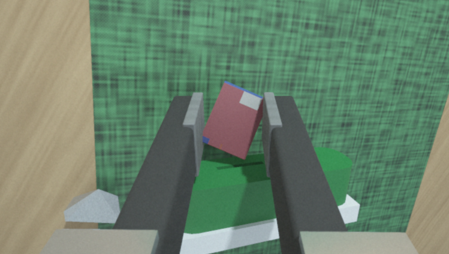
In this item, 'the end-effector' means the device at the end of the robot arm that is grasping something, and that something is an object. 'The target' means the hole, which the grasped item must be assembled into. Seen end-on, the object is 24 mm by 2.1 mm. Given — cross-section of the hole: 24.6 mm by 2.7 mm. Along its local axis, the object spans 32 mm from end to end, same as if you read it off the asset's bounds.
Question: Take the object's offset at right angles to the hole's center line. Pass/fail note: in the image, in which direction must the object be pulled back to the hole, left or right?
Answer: Right
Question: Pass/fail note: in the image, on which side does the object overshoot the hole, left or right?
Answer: Left
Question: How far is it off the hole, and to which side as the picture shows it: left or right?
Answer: 9.6 mm to the left
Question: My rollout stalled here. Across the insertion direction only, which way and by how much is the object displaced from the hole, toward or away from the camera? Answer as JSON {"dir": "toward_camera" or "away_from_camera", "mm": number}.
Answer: {"dir": "toward_camera", "mm": 2.0}
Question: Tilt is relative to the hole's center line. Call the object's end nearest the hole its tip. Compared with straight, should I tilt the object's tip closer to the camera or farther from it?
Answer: Farther from the camera.
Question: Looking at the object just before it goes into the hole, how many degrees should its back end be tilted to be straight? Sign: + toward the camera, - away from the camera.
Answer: +24.4°
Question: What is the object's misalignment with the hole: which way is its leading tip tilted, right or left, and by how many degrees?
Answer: Left, 20.3 degrees
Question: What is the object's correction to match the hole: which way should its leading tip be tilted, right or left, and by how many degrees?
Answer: Right, 20.3 degrees
